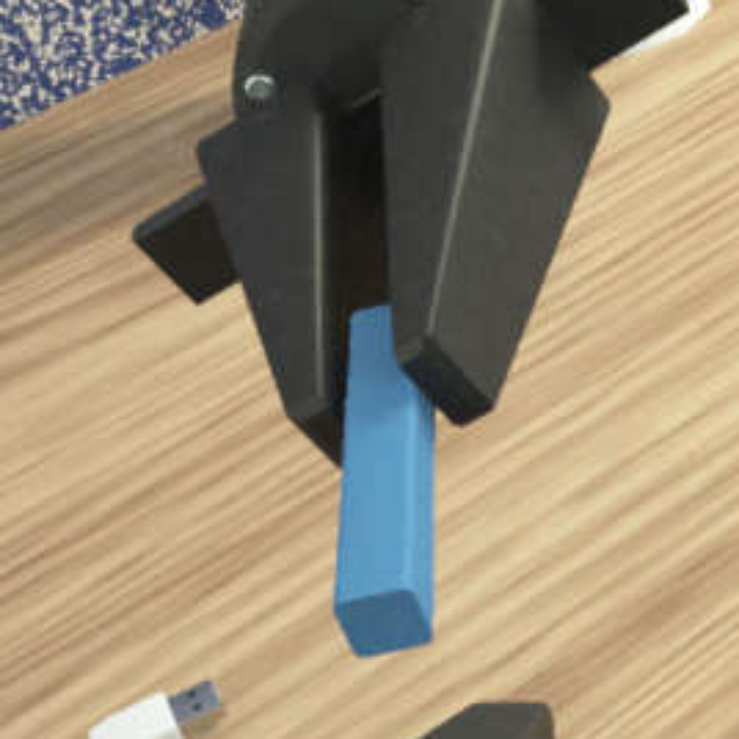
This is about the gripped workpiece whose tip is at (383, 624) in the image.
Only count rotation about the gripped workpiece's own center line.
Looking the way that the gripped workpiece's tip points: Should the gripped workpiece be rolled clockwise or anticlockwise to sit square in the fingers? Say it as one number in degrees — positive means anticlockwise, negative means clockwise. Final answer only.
-20

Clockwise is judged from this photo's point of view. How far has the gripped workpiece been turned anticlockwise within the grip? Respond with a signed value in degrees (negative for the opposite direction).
-20

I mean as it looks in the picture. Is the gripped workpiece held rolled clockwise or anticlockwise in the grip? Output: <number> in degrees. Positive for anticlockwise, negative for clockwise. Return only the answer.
-20

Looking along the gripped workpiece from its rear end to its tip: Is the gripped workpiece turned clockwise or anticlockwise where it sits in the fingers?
Anticlockwise
